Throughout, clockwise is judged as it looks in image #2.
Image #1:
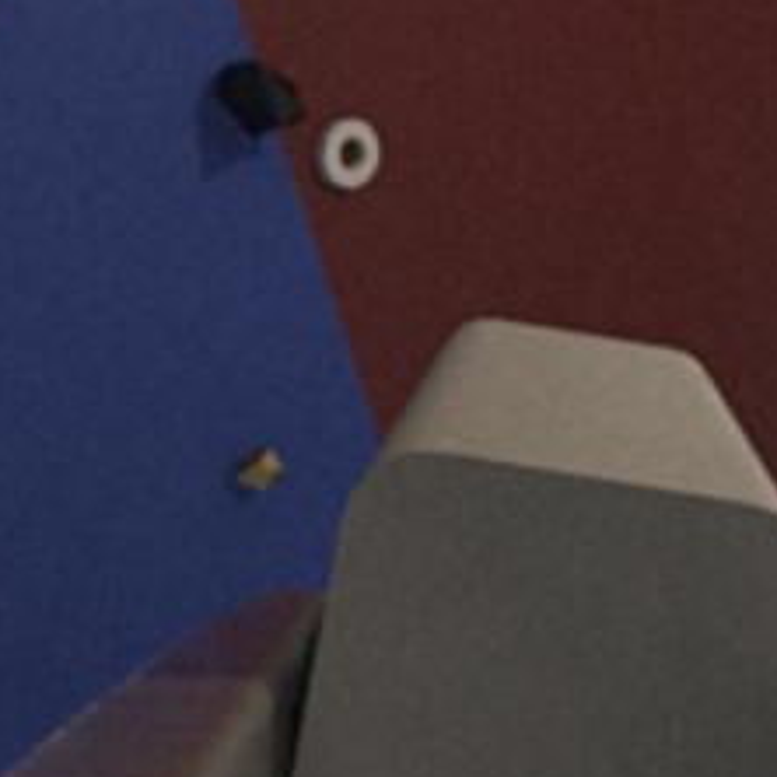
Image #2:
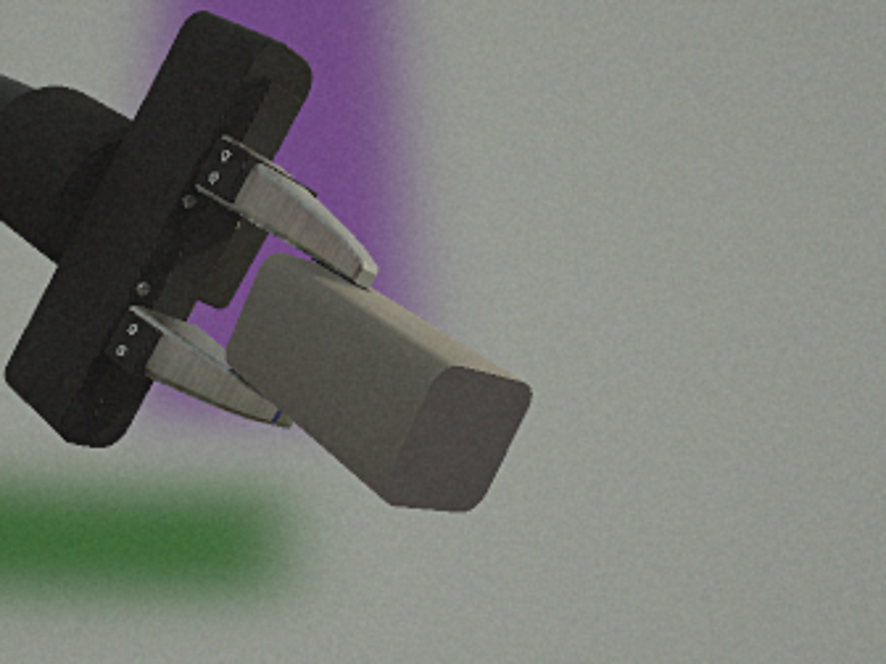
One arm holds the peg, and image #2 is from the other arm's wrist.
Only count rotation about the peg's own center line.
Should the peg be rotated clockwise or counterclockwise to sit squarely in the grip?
clockwise
